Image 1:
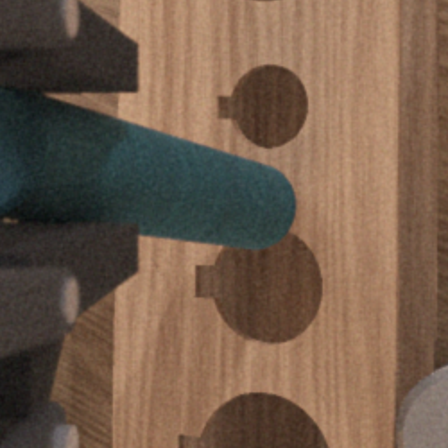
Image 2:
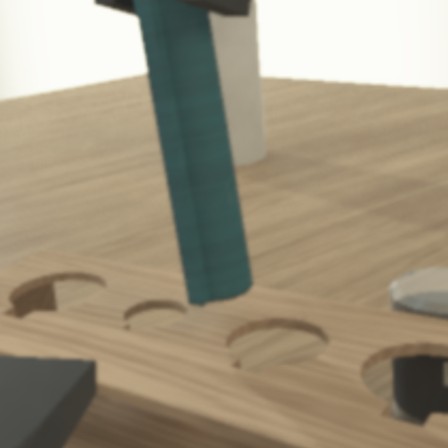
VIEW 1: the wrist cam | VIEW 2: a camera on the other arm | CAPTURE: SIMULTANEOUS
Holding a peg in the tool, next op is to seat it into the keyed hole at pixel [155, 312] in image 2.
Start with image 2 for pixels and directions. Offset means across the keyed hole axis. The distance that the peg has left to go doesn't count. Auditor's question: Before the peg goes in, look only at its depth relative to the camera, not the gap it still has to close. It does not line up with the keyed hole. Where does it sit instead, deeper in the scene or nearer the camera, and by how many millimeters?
Nearer the camera, 11.7 mm

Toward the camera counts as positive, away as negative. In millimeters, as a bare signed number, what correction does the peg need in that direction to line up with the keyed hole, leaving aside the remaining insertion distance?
-11.7

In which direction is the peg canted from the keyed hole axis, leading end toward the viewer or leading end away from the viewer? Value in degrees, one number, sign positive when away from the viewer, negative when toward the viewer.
-2.6

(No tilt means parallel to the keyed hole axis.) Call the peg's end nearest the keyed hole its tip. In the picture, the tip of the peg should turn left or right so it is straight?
left

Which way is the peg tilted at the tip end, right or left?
Right
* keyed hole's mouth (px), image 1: [268, 106]
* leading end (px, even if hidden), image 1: [257, 206]
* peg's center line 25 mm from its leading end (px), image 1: [207, 196]
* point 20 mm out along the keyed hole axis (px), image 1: [232, 98]
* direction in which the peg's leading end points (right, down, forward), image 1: [0.45, 0.12, 0.89]
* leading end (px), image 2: [220, 290]
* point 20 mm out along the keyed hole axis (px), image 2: [148, 248]
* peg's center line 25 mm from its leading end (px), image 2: [205, 202]
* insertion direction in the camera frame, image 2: [0.11, 0.97, 0.23]
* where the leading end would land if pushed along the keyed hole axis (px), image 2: [223, 324]
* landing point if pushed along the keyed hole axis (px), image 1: [274, 206]

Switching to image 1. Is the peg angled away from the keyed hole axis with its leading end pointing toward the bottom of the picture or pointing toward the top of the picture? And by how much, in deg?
4.9° down

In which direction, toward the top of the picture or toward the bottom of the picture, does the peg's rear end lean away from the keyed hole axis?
up

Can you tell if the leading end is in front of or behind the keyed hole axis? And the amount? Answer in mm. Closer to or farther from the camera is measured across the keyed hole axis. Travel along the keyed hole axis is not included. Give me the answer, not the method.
4.0 mm in front

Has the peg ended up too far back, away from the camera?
No
